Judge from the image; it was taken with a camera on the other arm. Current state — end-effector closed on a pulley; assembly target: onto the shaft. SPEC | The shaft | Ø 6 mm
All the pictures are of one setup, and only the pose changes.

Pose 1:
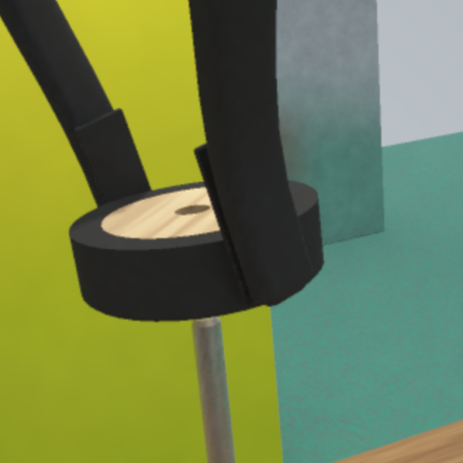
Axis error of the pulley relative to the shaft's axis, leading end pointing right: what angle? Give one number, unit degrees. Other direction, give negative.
2
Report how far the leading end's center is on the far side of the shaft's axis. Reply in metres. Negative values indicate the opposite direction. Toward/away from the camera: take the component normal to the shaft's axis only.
0.0001
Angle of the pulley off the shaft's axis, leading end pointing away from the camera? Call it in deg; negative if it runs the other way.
2
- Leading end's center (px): (201, 275)

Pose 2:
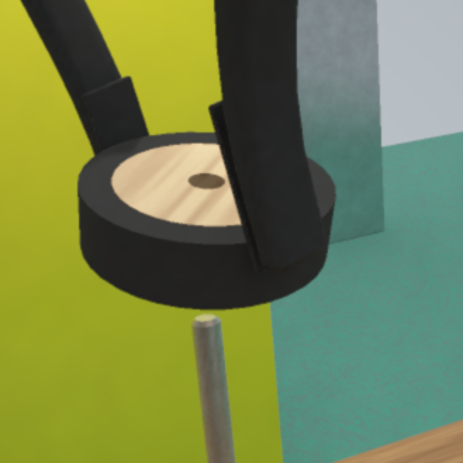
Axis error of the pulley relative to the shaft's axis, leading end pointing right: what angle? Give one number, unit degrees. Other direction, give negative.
-8
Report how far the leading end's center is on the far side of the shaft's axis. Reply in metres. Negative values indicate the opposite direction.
0.0006
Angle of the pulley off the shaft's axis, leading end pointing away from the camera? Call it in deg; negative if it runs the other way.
16
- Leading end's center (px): (203, 244)
